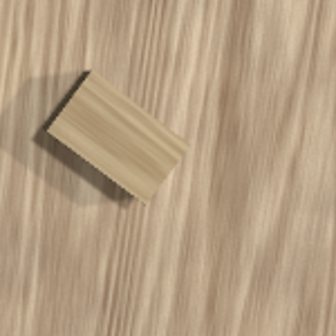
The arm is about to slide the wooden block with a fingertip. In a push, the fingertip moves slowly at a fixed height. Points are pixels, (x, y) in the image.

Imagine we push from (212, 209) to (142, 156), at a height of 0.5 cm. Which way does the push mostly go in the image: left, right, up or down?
left

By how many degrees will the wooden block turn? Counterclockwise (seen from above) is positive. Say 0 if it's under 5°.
0
